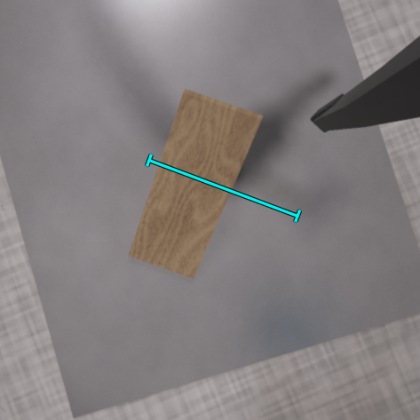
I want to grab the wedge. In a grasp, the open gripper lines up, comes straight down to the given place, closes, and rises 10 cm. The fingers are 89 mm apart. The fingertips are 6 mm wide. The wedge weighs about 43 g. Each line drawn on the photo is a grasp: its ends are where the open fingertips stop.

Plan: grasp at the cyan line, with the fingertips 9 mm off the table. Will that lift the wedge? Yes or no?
Yes
